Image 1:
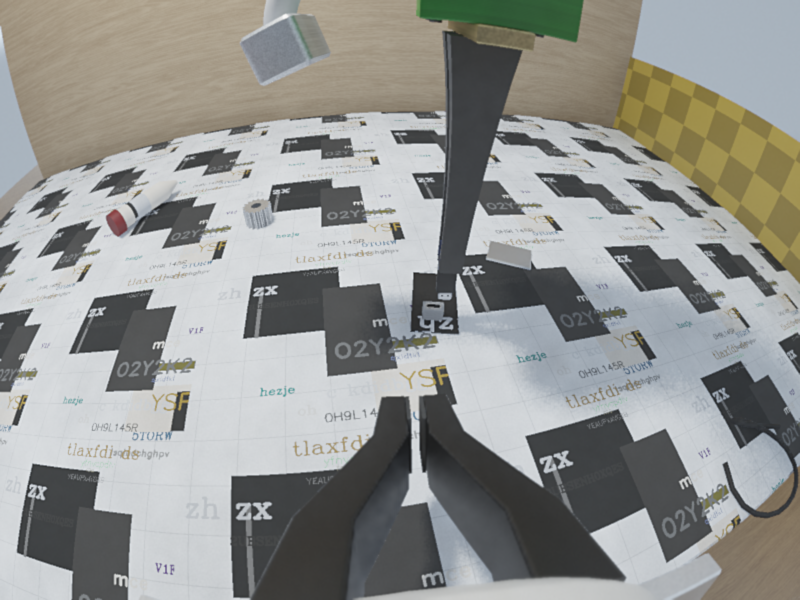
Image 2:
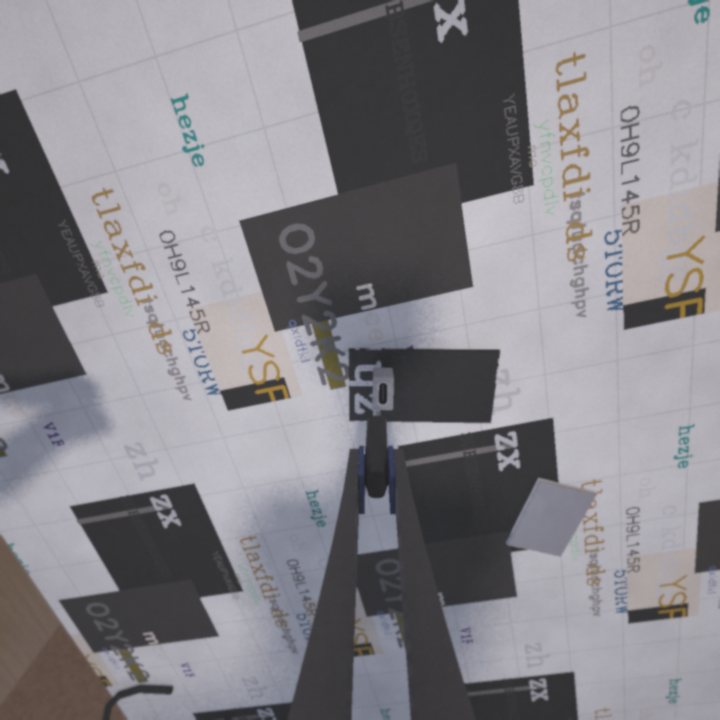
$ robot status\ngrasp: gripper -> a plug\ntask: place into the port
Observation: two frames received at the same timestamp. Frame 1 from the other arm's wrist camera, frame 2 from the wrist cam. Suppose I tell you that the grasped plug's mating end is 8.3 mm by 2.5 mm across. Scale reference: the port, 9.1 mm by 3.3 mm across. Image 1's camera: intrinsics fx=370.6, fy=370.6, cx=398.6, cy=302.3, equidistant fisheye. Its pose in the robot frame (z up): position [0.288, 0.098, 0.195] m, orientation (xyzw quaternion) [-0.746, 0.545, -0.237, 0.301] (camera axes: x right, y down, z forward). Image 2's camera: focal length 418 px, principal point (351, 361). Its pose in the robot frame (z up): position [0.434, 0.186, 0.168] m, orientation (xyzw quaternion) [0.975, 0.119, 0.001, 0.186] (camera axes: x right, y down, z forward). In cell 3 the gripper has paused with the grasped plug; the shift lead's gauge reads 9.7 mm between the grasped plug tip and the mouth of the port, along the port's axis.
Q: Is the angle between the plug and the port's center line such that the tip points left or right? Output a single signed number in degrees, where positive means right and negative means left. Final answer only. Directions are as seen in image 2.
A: 1.0
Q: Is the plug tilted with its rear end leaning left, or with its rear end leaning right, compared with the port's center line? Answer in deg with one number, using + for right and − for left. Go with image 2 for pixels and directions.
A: -1.0
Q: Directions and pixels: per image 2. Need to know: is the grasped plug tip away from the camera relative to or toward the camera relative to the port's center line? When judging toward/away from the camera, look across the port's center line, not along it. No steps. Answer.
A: away
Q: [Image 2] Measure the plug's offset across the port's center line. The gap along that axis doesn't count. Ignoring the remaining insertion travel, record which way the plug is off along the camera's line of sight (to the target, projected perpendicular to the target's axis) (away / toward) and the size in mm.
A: Away, 6 mm
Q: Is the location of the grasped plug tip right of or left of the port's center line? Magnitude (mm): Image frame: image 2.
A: 3 mm left
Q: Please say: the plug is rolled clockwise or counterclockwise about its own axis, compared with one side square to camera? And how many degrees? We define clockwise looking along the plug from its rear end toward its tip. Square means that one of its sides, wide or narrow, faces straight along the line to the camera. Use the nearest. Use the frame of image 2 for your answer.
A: 1.5° counterclockwise
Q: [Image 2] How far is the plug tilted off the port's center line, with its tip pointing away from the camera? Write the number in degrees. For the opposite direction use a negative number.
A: 1.9
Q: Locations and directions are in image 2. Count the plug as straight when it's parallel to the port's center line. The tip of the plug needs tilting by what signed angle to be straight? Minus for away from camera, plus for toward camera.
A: +1.9°
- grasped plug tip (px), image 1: (444, 298)
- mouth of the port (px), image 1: (433, 305)
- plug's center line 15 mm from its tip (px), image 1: (446, 280)
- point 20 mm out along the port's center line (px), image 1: (436, 282)
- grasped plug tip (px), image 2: (377, 420)
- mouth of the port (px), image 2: (383, 393)
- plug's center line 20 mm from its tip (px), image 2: (376, 450)
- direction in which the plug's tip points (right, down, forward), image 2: [0.06, -0.33, 0.94]
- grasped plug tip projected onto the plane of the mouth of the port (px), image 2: (376, 408)
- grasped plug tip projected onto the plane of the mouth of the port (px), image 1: (442, 309)
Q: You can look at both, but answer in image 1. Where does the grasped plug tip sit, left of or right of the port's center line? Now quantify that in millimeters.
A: 6 mm right
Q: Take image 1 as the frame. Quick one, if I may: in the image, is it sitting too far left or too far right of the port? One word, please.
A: right
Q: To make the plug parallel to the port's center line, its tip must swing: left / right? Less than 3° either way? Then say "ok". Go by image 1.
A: ok
